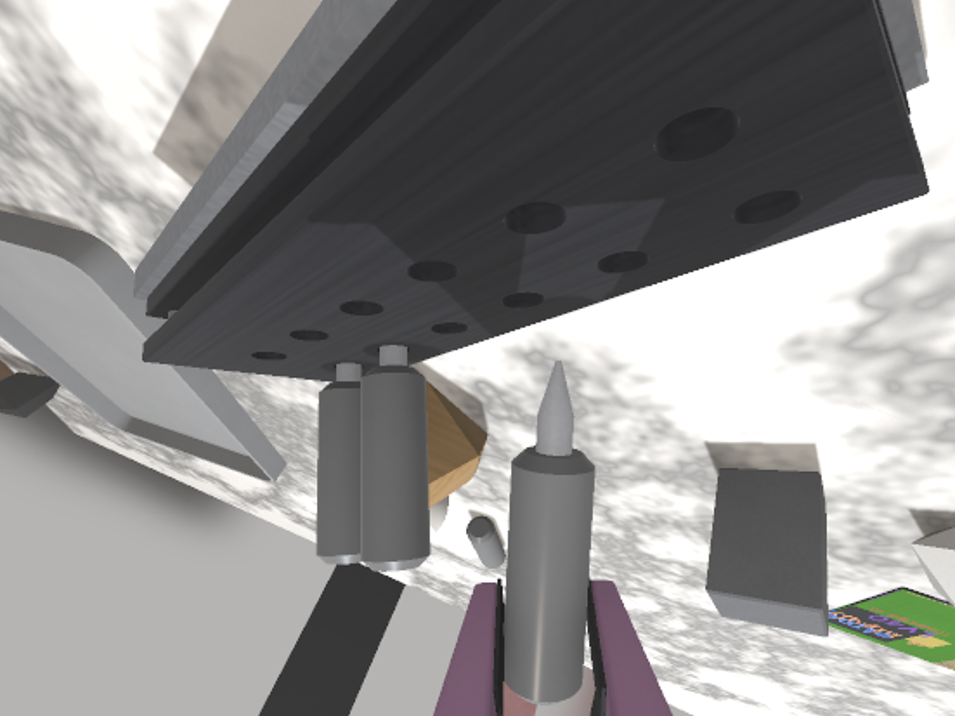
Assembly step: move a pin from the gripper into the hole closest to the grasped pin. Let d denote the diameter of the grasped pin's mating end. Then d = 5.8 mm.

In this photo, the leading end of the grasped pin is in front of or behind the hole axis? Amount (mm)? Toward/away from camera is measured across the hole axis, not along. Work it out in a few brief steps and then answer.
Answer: Tip at [558, 360], hole at [523, 300]
Gap along the axis ≈ 10.5 mm
Pushed straight in, it lands at [553, 297]
Its miss has a component of 0.1 px toward the viewer
Scale that way ≈ 2.12 px/mm
Offset = 0.1 / 2.12 = 0.0 mm
So: 0.0 mm
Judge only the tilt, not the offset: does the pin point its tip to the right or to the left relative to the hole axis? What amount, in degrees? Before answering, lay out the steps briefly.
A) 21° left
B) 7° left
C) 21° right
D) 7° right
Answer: Tip at [558, 360]
50 mm back along its center line: [542, 660]
If it were straight, that would be at [586, 710]
The difference has a component of 40.5 px to the left
At about 6.58 px/mm, that's 40.5 / 6.58 = 6.2 mm
Its back end leans asin(6.2 / 50) = 7° that way, so its tip points to the right
So: D
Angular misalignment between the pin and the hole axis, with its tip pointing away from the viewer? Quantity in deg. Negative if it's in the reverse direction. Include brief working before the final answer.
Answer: If it were straight, the pin would be seen about 77° from end-on
It's seen about 92° from end-on
Its back end leans 92 - 77 = 15° away from the viewer, so its tip points toward the viewer
So: -15
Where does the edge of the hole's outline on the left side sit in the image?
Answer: [501, 302]
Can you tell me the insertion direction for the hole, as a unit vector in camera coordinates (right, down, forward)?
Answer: [-0.05, -0.98, 0.20]
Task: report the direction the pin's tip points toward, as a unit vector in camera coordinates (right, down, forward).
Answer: [0.04, -1.00, -0.08]
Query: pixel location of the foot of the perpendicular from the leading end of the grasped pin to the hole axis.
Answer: [527, 362]
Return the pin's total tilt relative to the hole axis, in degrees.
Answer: 17°
